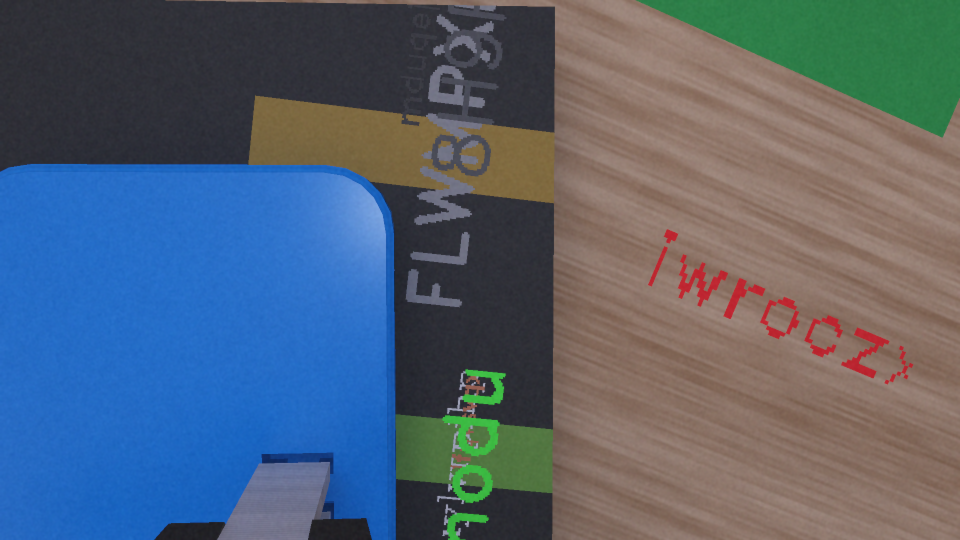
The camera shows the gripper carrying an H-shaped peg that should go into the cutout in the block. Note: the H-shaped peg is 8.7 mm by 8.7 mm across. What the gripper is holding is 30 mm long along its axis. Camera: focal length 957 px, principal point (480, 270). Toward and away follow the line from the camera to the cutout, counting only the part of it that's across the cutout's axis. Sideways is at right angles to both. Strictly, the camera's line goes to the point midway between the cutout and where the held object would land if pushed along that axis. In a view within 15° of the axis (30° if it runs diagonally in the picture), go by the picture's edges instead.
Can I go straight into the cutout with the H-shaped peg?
Yes. It's lined up and straight, so slide it straight in.
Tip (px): (295, 497)
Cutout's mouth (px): (298, 488)
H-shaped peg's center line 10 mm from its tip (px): (285, 523)
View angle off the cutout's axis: 18°
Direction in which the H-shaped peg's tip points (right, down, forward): [-0.08, -0.07, 0.99]
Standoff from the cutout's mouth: 3.5 mm
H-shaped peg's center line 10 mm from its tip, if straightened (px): (285, 523)
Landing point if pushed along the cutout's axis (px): (298, 488)
